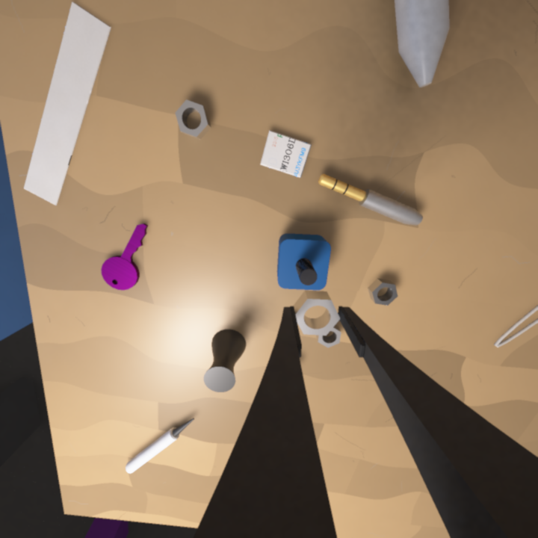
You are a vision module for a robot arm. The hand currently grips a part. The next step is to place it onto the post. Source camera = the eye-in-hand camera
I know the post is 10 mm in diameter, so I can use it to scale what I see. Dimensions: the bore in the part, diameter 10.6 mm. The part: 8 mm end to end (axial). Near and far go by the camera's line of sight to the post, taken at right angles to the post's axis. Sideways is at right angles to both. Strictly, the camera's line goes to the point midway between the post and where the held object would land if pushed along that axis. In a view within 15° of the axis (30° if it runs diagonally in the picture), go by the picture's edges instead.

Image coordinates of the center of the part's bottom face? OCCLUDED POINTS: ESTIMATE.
[313, 307]
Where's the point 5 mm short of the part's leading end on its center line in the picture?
[315, 313]
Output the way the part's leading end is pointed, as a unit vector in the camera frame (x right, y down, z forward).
[0.01, -0.32, 0.95]
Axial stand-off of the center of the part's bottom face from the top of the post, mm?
28.9 mm
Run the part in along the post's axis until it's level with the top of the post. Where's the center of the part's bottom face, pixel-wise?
[304, 282]
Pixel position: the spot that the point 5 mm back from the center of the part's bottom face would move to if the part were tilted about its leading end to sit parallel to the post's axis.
[315, 313]
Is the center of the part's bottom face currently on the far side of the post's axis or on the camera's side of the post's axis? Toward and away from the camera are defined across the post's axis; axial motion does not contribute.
far side
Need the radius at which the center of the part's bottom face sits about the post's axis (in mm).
3.5 mm
